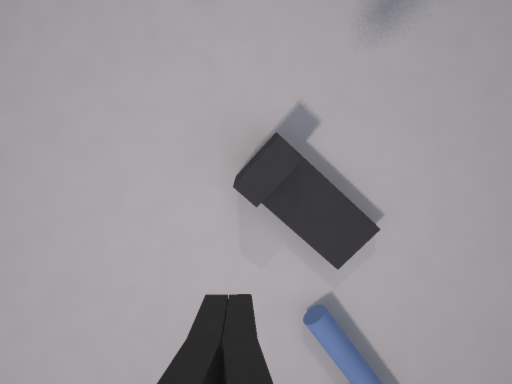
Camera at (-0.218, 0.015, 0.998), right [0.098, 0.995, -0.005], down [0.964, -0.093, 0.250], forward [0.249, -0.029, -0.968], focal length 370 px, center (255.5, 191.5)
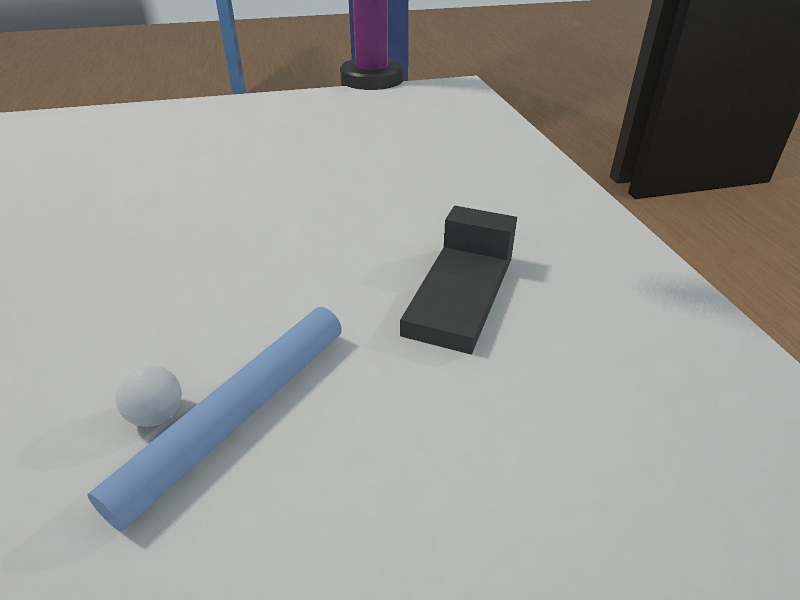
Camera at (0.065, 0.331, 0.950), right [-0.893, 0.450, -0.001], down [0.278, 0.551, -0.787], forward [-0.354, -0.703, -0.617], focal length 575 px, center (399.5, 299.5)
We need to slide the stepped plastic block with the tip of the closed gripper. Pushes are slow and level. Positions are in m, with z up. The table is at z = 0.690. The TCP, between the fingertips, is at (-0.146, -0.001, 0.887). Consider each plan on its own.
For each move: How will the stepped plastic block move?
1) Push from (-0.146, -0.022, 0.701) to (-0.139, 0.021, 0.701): It slides, and turns clockwise by about 20° (seen from above).
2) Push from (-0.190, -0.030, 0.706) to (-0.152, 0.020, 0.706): It slides along with almost no turn.
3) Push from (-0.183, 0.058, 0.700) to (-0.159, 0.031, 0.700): It slides, and turns counterclockwise by about 25° (seen from above).
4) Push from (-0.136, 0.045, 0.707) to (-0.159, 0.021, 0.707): It slides along with almost no turn.
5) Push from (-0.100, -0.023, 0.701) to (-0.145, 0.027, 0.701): It slides, and turns clockwise by about 25° (seen from above).
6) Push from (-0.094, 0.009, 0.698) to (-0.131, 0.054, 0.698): It slides, and turns counterclockwise by about 35° (seen from above).
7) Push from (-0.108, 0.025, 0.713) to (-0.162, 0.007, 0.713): It slides, and turns clockwise by about 25° (seen from above).
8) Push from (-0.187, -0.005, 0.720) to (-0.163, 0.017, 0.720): It slides along with almost no turn.
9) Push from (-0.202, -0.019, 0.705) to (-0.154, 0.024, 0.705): It slides along with almost no turn.
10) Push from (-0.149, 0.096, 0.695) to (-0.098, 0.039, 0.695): It slides, and turns clockwise by about 55° (seen from above).
